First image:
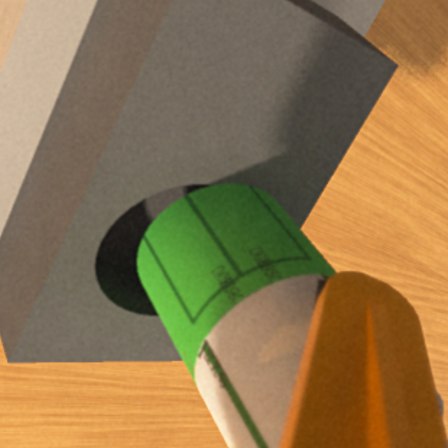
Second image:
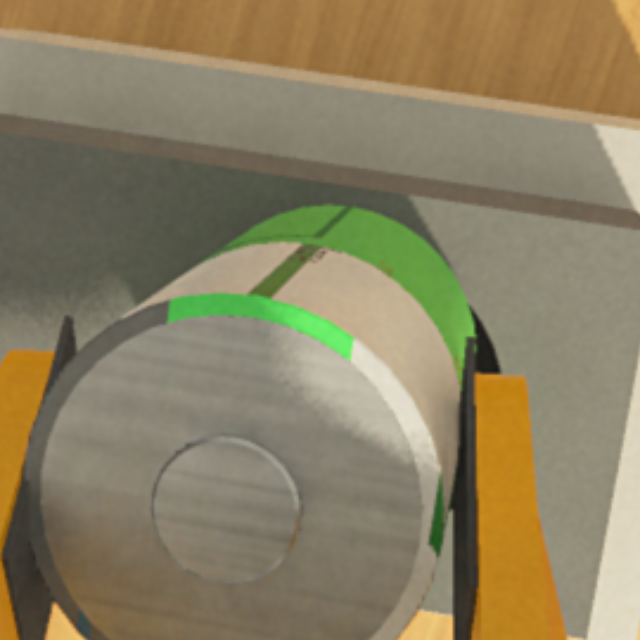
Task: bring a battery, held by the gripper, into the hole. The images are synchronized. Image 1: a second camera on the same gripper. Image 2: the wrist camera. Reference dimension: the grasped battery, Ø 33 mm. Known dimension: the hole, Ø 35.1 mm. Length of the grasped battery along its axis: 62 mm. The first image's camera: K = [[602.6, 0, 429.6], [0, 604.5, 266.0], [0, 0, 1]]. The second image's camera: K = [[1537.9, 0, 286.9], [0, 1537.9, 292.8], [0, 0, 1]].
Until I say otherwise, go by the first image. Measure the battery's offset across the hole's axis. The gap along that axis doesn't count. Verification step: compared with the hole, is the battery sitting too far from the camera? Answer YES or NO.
YES
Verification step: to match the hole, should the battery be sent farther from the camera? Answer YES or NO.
NO
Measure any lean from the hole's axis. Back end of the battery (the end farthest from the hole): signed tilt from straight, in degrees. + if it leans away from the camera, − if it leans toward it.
-2°
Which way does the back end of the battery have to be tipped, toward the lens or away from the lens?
Away from the lens
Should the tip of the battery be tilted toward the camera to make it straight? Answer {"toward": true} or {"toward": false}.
{"toward": true}
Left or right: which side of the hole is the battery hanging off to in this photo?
right
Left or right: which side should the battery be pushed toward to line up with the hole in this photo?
left
